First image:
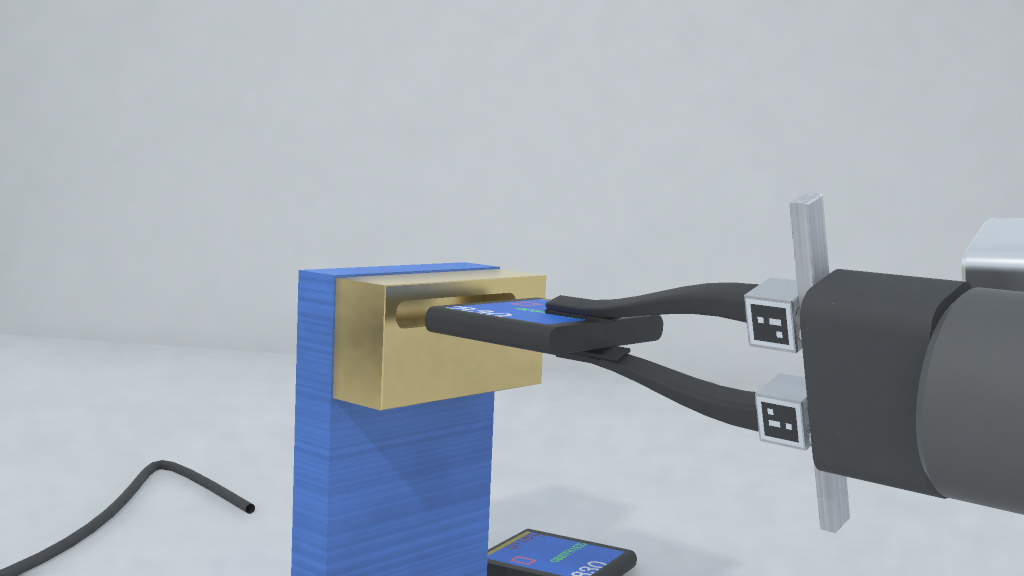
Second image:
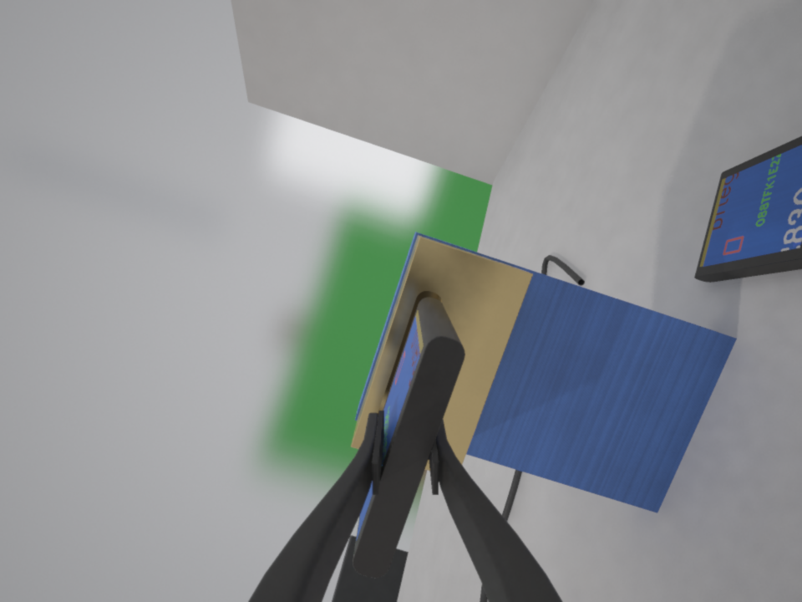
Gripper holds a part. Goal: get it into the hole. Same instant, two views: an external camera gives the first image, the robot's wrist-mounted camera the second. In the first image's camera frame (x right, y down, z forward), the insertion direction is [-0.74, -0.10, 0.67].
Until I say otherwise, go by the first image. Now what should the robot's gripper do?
It's lined up and straight, so push it straight in.

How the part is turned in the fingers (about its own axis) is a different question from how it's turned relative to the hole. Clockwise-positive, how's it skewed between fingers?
+18°

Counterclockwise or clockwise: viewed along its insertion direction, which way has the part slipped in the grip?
It has slipped clockwise in the grip.
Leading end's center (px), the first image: (486, 313)
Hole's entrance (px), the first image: (459, 309)
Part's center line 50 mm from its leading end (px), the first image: (587, 330)
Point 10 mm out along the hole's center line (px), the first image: (477, 312)
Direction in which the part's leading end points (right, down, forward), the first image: [-0.74, -0.10, 0.67]
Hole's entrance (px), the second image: (406, 369)
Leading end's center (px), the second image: (406, 381)
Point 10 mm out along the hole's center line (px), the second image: (406, 377)
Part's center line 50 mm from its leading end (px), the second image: (406, 444)
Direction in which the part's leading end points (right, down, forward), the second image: [0.00, -0.16, 0.99]
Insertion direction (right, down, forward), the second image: [0.00, -0.16, 0.99]
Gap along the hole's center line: 14.8 mm
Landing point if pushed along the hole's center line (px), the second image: (405, 368)
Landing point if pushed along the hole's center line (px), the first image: (459, 309)

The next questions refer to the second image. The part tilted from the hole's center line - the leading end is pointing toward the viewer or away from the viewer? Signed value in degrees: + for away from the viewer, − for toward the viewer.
0
